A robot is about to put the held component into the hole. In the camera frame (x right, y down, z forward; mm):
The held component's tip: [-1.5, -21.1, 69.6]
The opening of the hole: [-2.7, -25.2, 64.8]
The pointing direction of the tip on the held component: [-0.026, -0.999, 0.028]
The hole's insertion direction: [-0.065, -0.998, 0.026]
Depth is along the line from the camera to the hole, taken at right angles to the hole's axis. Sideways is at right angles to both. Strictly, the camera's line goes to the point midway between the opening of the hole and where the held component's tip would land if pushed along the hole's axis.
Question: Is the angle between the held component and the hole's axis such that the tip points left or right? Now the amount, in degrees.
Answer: 2 deg right
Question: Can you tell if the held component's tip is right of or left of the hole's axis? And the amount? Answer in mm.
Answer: 1 mm right
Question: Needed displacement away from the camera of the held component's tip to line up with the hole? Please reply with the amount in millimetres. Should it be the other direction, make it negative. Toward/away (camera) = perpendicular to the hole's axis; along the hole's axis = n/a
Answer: -5
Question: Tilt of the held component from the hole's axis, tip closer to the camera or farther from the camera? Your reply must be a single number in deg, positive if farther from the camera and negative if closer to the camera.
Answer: 0
